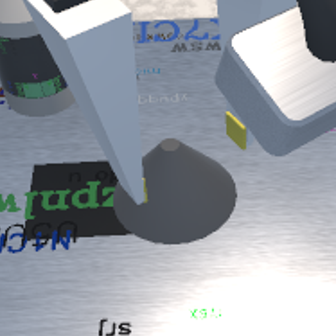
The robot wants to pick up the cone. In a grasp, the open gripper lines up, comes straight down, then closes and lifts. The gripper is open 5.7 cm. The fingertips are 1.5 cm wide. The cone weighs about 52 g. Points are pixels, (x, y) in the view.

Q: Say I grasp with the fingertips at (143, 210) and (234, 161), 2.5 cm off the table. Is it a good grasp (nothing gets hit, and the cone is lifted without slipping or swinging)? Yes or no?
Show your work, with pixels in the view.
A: Way in: clear.
The fingers overlap it by 0.8 cm from their tips.
They meet a corner or a slope.
That's too steep for friction to hold.
Answer: No
